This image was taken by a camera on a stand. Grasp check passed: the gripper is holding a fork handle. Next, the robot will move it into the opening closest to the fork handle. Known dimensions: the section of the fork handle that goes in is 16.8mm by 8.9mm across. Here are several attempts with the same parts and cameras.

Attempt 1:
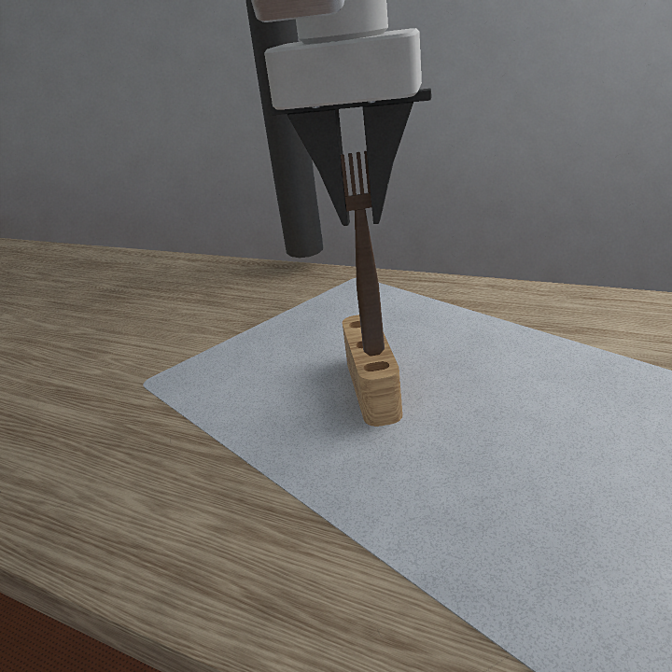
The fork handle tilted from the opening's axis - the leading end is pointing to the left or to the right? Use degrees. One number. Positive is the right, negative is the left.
0.1
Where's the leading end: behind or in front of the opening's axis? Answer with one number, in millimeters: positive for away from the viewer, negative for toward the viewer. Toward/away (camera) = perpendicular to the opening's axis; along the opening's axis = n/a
2
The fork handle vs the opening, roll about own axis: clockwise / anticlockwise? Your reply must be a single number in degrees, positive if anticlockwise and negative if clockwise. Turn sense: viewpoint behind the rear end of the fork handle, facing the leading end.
0.0
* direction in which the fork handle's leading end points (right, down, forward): [0.12, 0.87, 0.48]

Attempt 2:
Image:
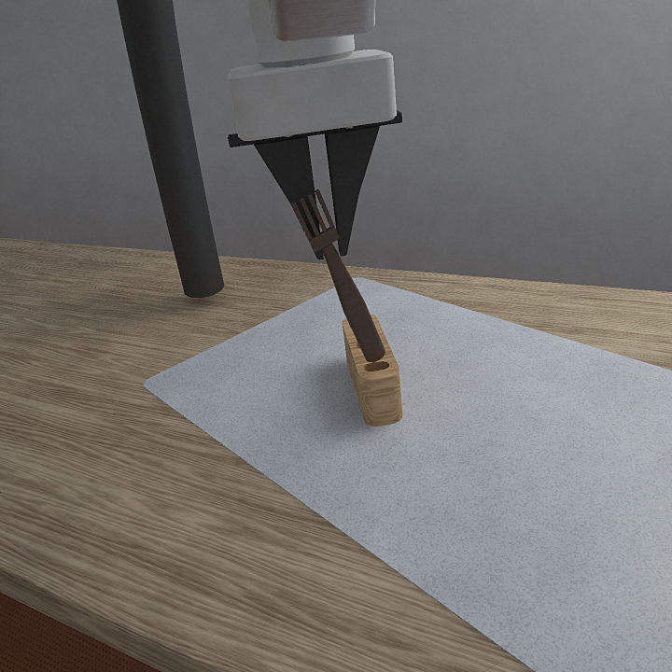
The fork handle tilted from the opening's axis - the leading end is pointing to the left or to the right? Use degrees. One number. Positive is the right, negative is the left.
12.5
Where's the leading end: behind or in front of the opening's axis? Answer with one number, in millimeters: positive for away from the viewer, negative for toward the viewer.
-5
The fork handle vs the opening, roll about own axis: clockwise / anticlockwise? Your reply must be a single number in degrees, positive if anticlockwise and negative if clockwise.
11.3
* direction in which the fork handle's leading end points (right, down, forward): [0.32, 0.65, 0.69]

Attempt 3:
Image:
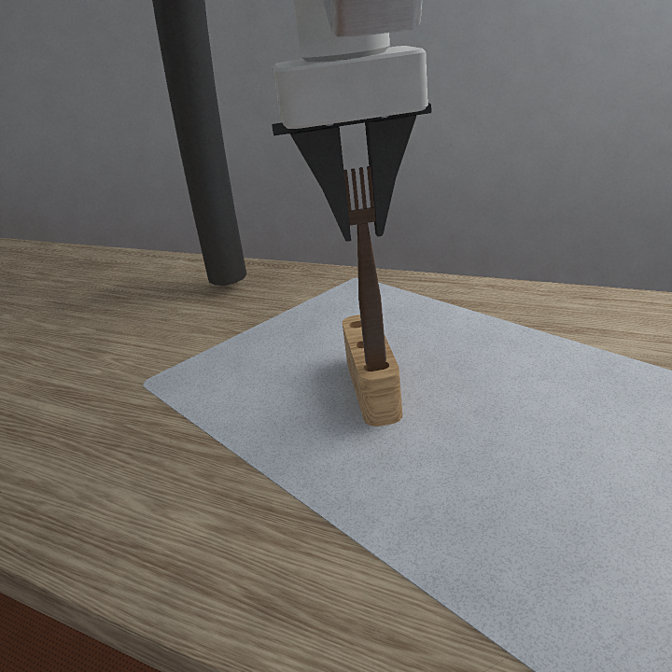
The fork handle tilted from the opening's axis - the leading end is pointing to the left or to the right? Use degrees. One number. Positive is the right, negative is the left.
0.0
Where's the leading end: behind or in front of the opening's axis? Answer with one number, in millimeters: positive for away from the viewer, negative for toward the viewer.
0
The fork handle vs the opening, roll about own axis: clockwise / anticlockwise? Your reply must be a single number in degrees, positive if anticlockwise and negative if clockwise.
0.0
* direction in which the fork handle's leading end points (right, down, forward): [0.12, 0.87, 0.47]

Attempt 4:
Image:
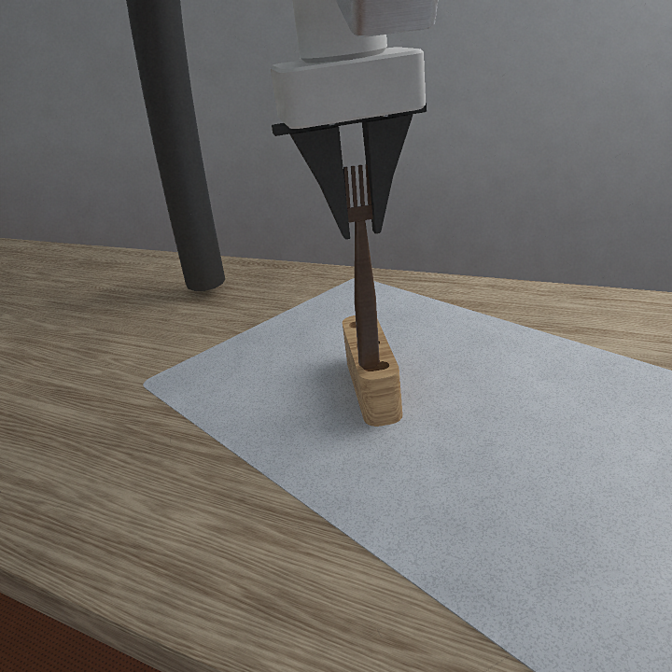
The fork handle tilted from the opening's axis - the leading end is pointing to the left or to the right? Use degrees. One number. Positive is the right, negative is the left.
-2.0
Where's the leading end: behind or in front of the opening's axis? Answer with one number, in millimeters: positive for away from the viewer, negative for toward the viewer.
-1
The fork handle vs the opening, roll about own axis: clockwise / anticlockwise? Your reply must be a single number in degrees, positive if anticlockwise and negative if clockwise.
10.4
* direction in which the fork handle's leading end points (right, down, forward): [0.08, 0.91, 0.40]
